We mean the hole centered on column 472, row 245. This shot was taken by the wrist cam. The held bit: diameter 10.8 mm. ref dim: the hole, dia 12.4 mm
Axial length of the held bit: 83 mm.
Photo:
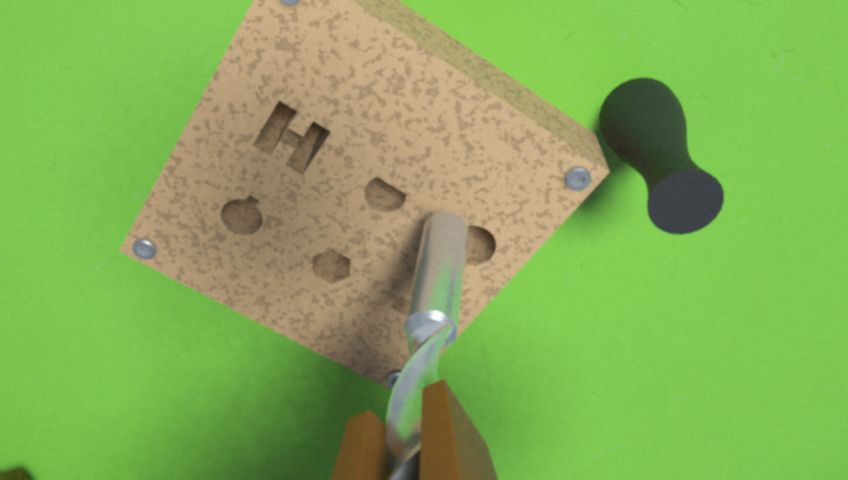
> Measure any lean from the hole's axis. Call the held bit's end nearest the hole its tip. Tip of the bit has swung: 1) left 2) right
2
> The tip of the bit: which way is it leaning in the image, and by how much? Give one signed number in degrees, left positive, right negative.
-5°
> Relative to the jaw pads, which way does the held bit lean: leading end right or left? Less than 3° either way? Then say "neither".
Right
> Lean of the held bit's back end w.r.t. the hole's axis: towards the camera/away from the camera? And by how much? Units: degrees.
Away, 3°
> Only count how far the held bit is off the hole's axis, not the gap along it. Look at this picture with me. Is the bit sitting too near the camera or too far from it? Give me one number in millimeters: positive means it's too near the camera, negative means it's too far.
+11.0 mm
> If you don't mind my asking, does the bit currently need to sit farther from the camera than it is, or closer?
farther
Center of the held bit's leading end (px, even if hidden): (446, 228)
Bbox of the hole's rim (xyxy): [448, 225, 496, 265]
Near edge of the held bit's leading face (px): (446, 213)
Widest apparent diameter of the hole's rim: 48 px
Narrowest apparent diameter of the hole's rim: 40 px
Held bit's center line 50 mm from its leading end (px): (422, 381)
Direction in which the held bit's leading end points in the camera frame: [0.12, -0.57, 0.81]
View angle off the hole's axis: 33°
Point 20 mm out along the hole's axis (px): (474, 292)
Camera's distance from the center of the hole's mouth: 19.2 cm
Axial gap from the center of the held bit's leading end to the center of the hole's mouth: 0.0090 m
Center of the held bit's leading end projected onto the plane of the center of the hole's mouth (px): (446, 209)
